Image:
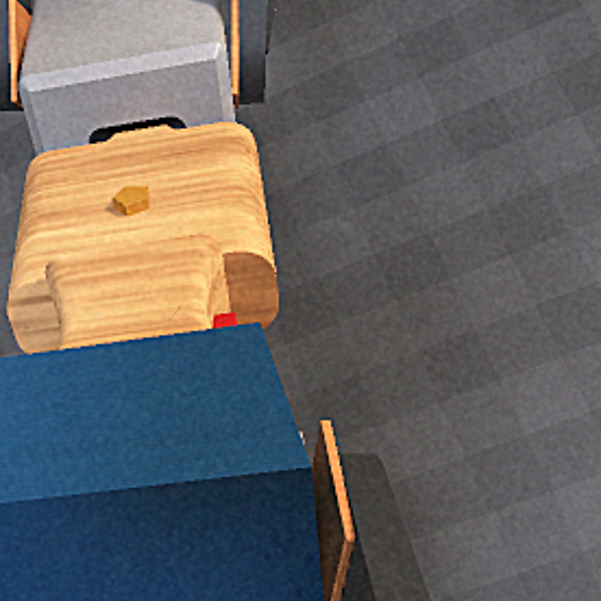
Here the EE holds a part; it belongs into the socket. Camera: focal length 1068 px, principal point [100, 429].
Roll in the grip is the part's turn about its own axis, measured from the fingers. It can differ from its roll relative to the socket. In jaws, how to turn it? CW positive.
+11°
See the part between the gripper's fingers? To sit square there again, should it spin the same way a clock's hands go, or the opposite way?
It should spin the same way as a clock's hands, by 11°.
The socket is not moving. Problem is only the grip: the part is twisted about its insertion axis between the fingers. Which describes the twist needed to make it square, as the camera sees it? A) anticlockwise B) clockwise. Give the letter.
B
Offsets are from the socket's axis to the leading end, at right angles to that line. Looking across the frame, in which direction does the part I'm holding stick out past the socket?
To the right.
